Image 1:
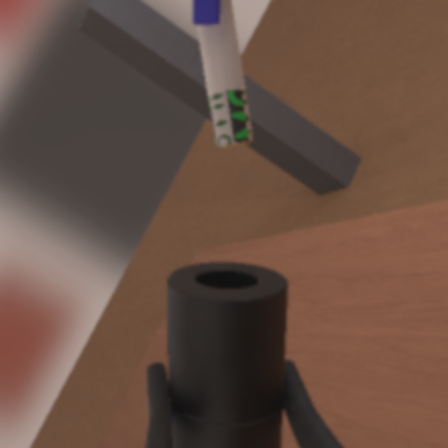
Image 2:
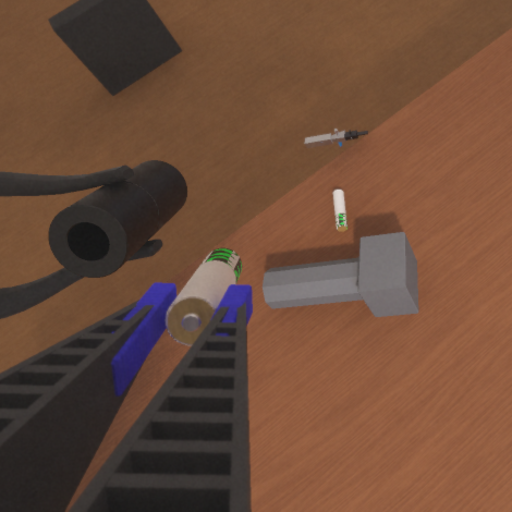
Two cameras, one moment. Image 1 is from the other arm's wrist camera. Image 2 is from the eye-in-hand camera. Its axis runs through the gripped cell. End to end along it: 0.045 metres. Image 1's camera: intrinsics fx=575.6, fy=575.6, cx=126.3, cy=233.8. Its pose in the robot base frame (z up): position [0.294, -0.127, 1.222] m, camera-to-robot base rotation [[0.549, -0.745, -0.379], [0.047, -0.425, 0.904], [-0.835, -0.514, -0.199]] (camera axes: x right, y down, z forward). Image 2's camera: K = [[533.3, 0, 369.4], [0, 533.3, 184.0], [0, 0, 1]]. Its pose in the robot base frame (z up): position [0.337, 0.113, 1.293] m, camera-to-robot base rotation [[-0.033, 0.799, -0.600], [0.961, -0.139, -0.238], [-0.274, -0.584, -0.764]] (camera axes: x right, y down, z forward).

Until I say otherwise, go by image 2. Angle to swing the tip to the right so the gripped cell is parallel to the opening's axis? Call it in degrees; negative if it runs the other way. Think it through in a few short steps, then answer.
Tip at (223, 266)
30 mm back along its center line: (204, 299)
If it were straight, that would be at (188, 322)
The difference has a component of 16.9 px to the right
At about 4.44 px/mm, that's 16.9 / 4.44 = 3.8 mm
Its tail end leans asin(3.8 / 30) = 7° that way, so its tip points to the left
Answer: 7
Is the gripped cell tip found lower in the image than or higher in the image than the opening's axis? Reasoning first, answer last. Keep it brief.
Tip at (223, 266), opening at (87, 242)
Gap along the axis ≈ 23.7 mm
Pushed straight in, it lands at (242, 234)
Its miss has a component of 7.6 px toward the top of the picture
Scale that way ≈ 2.9 px/mm
Offset = 7.6 / 2.9 = 2.6 mm
Answer: higher
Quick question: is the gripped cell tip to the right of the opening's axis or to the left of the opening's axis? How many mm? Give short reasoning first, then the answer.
Tip at (223, 266), opening at (87, 242)
Gap along the axis ≈ 23.7 mm
Pushed straight in, it lands at (242, 234)
Its miss has a component of 155.3 px to the right
Scale that way ≈ 3.1 px/mm
Offset = 155.3 / 3.1 = 50.1 mm
Answer: right, 50.1 mm
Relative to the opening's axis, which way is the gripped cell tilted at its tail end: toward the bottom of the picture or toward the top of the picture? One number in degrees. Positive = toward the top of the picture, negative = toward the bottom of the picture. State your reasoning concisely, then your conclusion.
Tip at (223, 266)
30 mm back along its center line: (204, 299)
If it were straight, that would be at (188, 322)
The difference has a component of 21.6 px toward the top of the picture
At about 3.98 px/mm, that's 21.6 / 3.98 = 5.4 mm
Its tail end leans asin(5.4 / 30) = 10° that way, so its tip points toward the bottom of the picture
Answer: 10
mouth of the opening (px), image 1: (226, 278)
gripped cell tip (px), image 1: (235, 145)
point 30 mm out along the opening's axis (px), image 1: (229, 137)
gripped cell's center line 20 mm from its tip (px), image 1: (224, 75)
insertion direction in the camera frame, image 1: [0.03, 0.97, 0.24]
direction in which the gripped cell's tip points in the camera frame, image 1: [0.17, 0.98, 0.07]
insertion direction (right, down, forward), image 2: [0.00, -0.28, 0.96]
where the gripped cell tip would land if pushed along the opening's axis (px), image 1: (233, 225)
